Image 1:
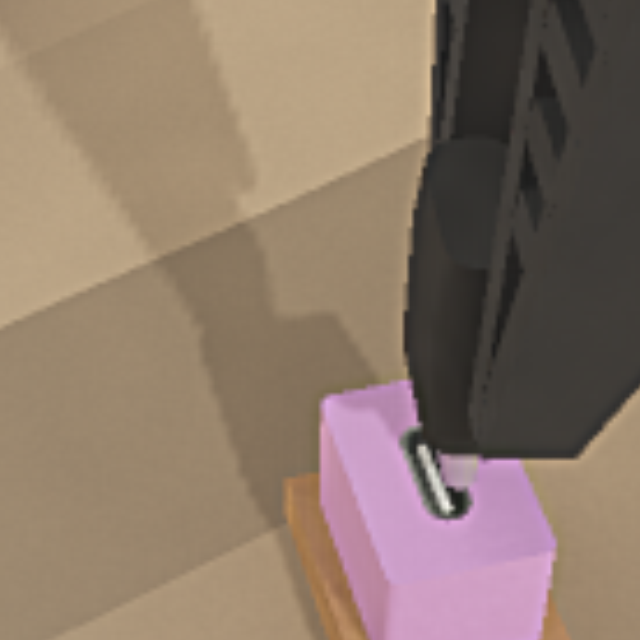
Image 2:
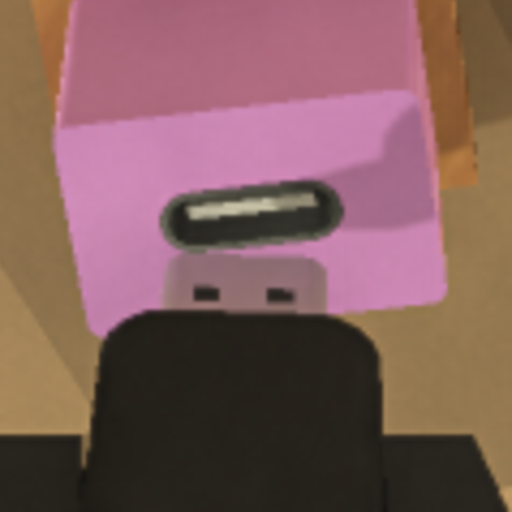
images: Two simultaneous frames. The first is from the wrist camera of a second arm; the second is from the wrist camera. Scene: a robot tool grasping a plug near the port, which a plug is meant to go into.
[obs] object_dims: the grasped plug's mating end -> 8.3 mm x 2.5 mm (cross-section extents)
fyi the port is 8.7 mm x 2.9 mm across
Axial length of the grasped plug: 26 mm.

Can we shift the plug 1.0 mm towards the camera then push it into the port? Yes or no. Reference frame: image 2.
No. Twist the plug 8 degrees counterclockwise, as seen from its tail end. Then make that move, and slide it straight in.

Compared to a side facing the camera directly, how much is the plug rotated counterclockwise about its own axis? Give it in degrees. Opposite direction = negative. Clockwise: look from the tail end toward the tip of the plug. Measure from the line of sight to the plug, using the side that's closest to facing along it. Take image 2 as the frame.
3

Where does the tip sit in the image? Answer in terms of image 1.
[451, 447]

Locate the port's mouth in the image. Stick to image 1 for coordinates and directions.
[435, 471]

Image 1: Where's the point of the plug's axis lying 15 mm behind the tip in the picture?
[467, 315]

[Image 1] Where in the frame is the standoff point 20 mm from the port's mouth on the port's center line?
[452, 292]

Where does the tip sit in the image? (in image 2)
[246, 272]

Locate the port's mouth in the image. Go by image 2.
[251, 216]

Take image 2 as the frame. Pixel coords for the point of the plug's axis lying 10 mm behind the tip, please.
[237, 410]

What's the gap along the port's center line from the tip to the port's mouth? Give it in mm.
3.1 mm

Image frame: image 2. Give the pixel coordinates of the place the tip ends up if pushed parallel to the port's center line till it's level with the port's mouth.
[247, 232]

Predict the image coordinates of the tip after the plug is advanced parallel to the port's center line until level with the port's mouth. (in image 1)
[449, 472]
